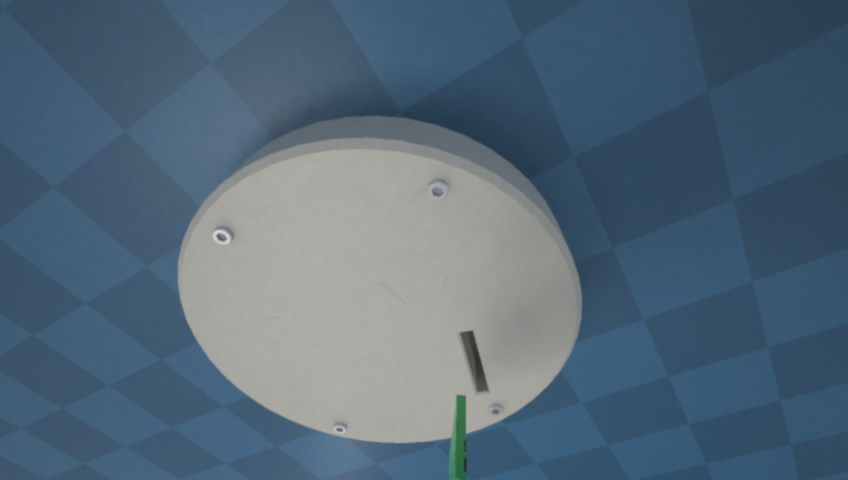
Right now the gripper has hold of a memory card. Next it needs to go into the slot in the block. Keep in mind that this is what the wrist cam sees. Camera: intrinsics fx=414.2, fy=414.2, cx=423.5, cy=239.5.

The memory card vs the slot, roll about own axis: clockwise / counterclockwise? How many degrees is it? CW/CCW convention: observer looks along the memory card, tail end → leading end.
clockwise, 16°
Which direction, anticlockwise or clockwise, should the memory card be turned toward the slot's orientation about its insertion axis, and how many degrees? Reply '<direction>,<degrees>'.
anticlockwise,16
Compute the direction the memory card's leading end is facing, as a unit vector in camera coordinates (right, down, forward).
[0.08, -0.51, 0.85]
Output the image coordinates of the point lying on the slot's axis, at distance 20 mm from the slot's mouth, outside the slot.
(480, 431)
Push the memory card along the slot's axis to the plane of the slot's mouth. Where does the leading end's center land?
(455, 365)
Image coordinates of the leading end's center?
(457, 426)
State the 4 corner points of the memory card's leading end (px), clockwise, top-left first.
(456, 393), (465, 394), (457, 456), (449, 455)
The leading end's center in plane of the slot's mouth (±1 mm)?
no
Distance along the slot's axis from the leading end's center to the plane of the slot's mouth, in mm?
18.6 mm
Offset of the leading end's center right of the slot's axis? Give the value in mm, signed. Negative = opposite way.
-5.6
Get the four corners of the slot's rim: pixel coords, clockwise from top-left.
(459, 333), (473, 331), (489, 392), (477, 393)
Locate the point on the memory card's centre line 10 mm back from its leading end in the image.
(456, 467)
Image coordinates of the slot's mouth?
(475, 364)
